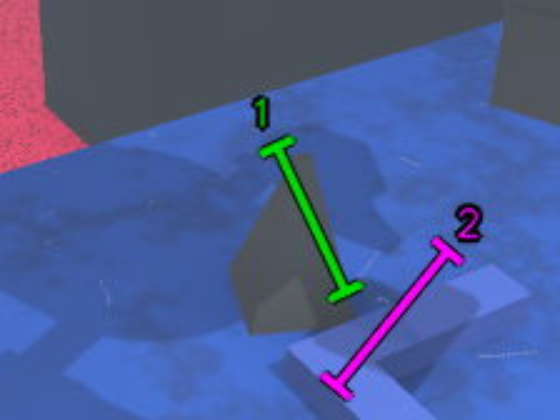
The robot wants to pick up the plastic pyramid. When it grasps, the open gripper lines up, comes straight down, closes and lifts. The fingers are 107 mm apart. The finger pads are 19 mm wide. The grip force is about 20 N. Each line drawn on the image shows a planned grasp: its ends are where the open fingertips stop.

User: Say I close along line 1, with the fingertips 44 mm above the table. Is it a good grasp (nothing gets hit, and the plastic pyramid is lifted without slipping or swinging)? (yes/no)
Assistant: yes
